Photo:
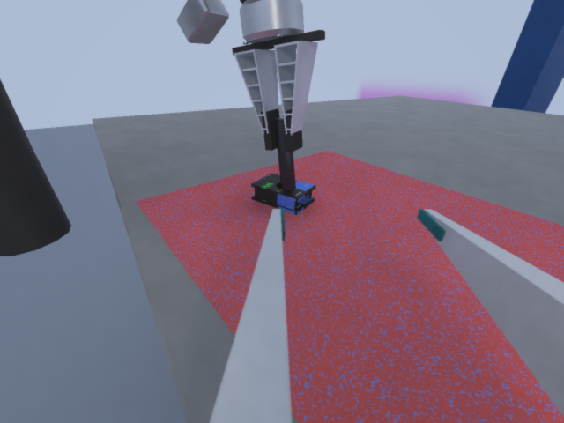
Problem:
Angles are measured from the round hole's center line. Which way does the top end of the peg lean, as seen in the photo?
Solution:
Left

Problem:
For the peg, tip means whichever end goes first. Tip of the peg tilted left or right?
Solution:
Right

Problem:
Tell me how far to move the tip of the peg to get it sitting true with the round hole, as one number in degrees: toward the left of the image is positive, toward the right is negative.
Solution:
6.9°

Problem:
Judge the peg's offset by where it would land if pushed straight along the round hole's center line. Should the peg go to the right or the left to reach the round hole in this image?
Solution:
The left

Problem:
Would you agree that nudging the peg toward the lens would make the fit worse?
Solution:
Yes

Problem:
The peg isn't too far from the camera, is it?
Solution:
No, it isn't.

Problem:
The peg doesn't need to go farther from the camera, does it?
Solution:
Yes, it does.
